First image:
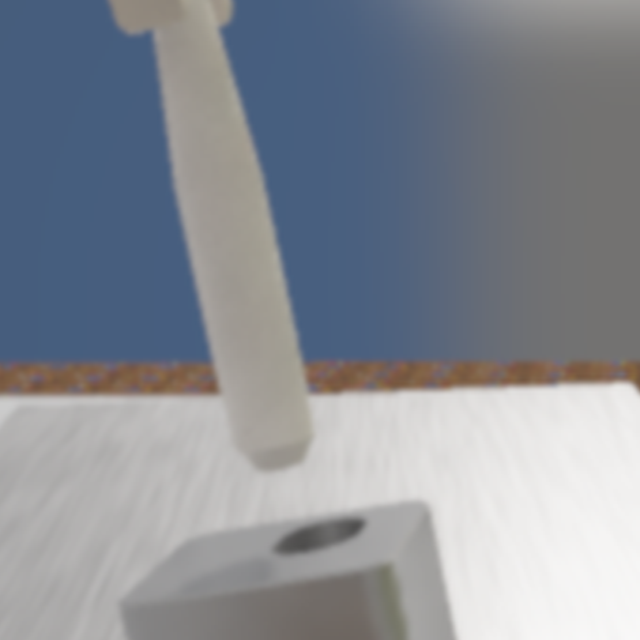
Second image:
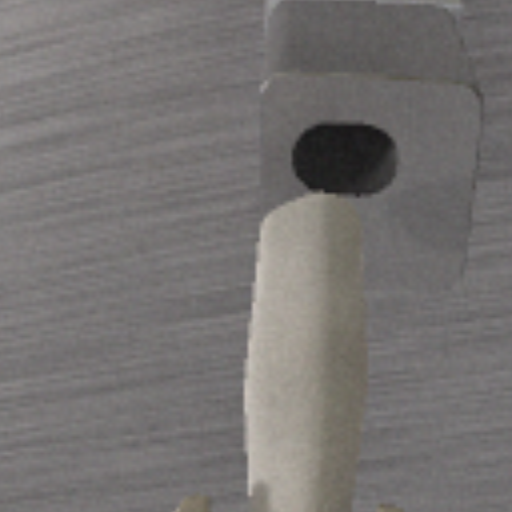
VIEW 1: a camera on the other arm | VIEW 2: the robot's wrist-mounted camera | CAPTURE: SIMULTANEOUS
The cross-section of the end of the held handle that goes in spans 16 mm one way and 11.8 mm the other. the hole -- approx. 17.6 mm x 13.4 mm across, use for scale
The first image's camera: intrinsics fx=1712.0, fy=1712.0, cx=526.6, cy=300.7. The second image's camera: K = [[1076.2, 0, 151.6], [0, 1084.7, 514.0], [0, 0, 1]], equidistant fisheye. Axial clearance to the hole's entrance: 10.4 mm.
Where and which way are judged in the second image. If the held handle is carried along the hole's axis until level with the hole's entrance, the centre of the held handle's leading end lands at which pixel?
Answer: (311, 187)
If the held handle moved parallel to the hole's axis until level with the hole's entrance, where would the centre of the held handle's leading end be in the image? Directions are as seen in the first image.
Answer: (294, 531)
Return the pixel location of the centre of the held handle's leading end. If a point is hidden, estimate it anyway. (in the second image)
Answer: (310, 218)
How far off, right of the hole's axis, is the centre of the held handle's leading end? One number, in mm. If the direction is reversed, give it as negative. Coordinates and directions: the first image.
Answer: -3.5
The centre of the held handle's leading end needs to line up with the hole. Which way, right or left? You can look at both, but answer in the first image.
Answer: Right
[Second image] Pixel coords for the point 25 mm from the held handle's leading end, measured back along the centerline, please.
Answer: (308, 307)
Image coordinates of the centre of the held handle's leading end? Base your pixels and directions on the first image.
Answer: (279, 464)
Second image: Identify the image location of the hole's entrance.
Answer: (345, 159)
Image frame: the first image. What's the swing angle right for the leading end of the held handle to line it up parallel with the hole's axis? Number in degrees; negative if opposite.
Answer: 0
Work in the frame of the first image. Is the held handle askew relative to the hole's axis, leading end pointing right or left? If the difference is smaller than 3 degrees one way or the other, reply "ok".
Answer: ok
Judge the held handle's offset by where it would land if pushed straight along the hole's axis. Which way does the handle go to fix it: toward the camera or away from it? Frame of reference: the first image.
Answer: Toward the camera, 6.8 mm.
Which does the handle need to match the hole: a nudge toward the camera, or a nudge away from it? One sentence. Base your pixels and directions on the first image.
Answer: It needs a nudge toward the camera.
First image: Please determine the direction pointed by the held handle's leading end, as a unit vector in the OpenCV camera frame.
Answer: [0.19, 0.97, 0.12]
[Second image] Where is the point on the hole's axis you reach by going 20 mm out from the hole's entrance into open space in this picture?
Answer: (347, 220)
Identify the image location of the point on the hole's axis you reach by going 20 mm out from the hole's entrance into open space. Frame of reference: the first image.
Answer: (291, 404)
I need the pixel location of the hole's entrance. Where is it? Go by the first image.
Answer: (319, 535)
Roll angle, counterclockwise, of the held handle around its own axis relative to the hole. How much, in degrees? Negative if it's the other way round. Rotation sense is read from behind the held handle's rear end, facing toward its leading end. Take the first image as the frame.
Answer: +28
